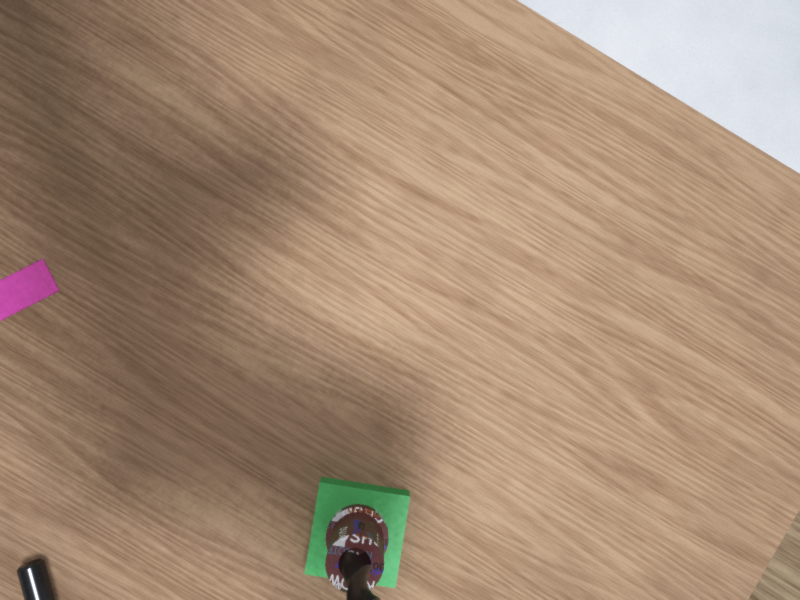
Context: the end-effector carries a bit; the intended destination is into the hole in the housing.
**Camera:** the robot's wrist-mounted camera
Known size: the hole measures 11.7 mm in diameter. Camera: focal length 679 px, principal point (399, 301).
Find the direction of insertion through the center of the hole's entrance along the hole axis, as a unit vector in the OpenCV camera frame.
[-0.03, 0.03, 1.00]
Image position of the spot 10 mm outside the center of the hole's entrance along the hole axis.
(353, 574)
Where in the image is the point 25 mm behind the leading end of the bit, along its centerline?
(361, 592)
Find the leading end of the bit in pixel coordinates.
(356, 562)
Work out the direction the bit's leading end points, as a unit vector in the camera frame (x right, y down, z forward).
[-0.13, 0.01, 0.99]
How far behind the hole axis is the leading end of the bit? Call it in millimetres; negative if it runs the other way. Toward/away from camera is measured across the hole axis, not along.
-3.0
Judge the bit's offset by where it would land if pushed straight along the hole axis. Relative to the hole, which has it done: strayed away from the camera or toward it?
toward
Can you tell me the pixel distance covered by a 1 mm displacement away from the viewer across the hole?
2.8
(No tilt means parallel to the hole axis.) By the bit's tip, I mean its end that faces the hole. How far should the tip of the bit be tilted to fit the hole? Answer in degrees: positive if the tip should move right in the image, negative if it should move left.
+5.8°
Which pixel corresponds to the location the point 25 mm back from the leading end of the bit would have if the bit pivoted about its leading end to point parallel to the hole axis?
(353, 591)
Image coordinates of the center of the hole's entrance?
(354, 564)
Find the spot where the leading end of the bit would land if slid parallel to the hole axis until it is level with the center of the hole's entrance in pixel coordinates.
(356, 555)
